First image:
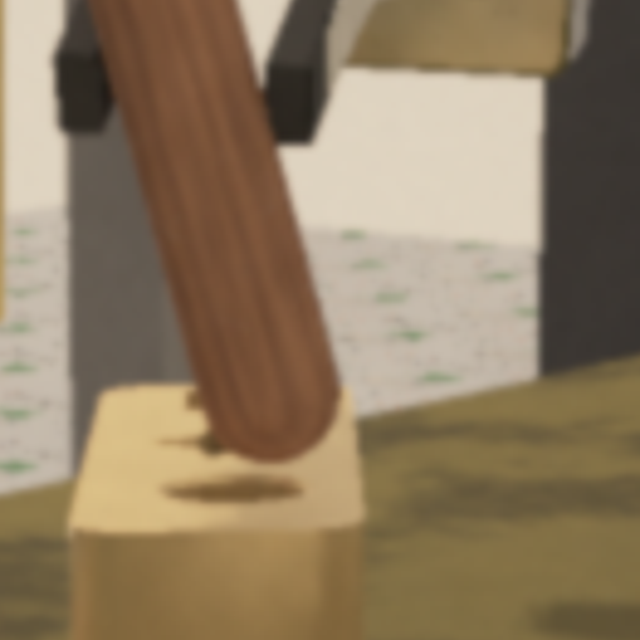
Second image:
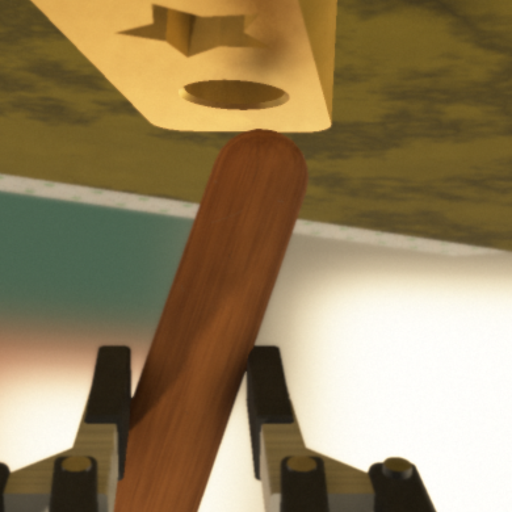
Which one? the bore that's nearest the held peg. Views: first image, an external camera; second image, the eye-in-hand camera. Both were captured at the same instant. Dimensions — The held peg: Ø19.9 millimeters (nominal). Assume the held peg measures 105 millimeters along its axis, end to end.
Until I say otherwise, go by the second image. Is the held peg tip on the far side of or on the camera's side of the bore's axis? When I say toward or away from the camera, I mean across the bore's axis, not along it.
Far side
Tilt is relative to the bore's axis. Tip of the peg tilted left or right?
Right
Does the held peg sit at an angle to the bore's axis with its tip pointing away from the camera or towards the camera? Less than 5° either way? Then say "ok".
ok
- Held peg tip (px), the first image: [288, 460]
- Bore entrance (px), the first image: [236, 488]
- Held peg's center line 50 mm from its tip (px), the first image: [194, 115]
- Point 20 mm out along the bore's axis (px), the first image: [235, 350]
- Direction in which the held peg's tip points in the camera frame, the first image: [0.29, 0.94, 0.19]
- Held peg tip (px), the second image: [275, 133]
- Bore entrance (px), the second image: [233, 95]
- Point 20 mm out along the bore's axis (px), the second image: [228, 194]
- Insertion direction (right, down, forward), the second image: [0.06, -0.99, 0.10]
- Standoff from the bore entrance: 5.5 mm
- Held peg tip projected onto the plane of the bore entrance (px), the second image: [276, 107]
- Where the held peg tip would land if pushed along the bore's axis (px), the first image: [288, 498]
